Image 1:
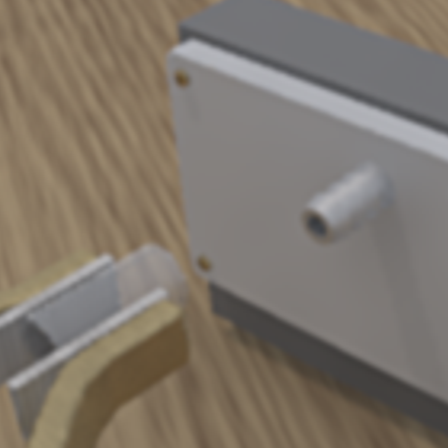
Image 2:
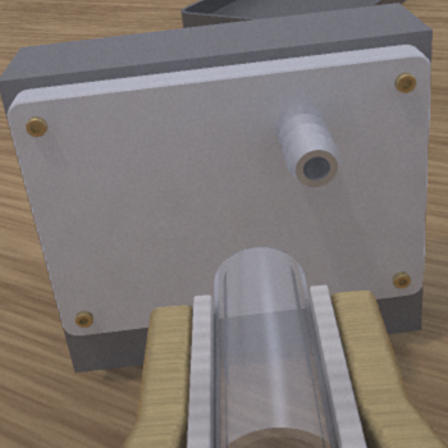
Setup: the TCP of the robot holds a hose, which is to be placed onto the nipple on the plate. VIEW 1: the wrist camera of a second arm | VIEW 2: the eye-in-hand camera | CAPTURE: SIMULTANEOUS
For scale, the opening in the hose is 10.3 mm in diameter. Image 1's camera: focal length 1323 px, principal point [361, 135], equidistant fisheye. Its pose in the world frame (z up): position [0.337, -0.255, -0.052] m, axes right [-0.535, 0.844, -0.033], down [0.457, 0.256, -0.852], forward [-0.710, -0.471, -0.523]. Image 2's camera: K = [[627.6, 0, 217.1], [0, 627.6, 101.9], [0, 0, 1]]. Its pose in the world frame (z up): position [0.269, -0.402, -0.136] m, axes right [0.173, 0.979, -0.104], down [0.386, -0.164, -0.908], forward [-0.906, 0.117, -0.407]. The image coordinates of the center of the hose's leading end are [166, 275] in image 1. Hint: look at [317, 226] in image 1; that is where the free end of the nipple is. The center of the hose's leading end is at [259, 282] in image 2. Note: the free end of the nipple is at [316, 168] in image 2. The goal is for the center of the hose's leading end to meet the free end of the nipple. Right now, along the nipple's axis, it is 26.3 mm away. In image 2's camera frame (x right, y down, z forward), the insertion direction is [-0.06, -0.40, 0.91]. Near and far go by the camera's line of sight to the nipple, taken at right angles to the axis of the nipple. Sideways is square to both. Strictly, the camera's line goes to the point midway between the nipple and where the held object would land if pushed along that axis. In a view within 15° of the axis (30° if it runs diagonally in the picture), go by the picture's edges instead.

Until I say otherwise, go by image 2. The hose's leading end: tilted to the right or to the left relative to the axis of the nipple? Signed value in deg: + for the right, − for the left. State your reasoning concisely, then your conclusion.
Leading end at [259, 282]
20 mm back along its center line: [271, 402]
If it were straight, that would be at [280, 401]
The difference has a component of 9.7 px to the left
At about 8.89 px/mm, that's 9.7 / 8.89 = 1.1 mm
Its rear end leans asin(1.1 / 20) = 3° that way, so its leading end points to the right
=> 3

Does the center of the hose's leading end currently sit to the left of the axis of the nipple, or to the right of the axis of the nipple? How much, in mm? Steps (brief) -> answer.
Leading end at [259, 282], nipple at [316, 168]
Gap along the axis ≈ 26.3 mm
Pushed straight on, it lands at [242, 185]
Its miss has a component of 76.3 px to the left
Scale that way ≈ 5.6 px/mm
Offset = 76.3 / 5.6 = 13.6 mm
=> left, 13.6 mm
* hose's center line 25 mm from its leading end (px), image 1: [57, 342]
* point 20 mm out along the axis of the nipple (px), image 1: [243, 279]
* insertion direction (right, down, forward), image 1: [0.63, -0.42, 0.65]
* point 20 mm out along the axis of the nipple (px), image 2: [343, 235]
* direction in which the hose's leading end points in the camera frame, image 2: [0.00, -0.41, 0.91]
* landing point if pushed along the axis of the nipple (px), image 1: [263, 208]

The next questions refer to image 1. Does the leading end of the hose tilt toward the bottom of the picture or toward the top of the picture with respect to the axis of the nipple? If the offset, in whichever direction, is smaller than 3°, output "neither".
neither

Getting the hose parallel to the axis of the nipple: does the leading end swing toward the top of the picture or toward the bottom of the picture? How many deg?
up, 2°

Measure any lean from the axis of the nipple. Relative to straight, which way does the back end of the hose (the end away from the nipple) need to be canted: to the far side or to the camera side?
Camera side

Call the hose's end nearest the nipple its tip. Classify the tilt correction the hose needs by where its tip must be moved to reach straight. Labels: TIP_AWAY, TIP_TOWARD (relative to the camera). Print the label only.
TIP_AWAY
